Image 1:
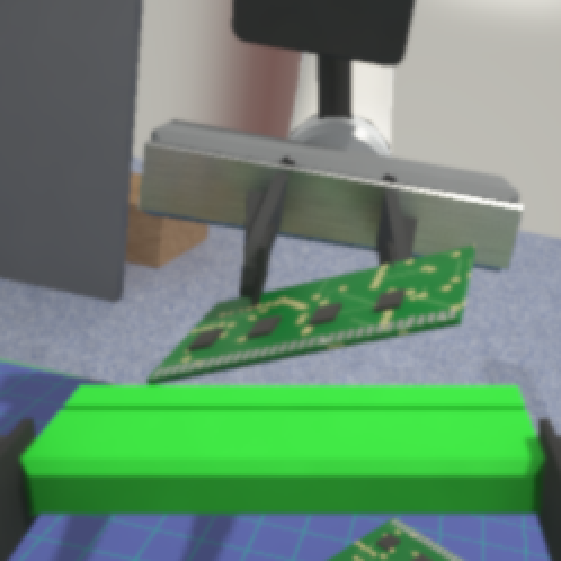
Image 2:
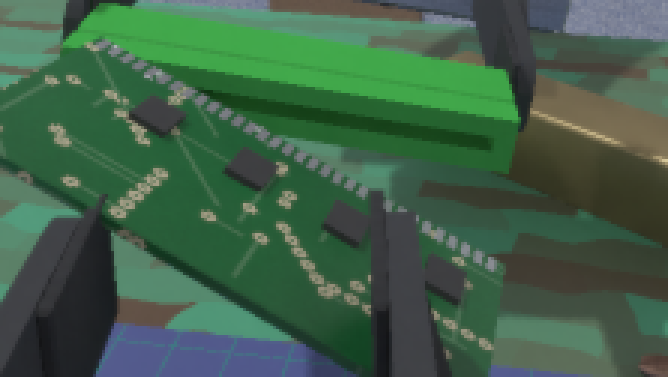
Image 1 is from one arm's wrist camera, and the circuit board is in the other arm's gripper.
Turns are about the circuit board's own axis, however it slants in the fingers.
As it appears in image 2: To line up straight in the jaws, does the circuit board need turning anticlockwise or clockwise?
Anticlockwise
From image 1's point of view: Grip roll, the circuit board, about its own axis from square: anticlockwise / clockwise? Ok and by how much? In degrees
Anticlockwise, 28 degrees
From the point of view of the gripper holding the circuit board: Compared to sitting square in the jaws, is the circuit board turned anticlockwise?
No
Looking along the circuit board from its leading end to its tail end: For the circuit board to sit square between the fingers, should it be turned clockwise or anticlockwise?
Clockwise
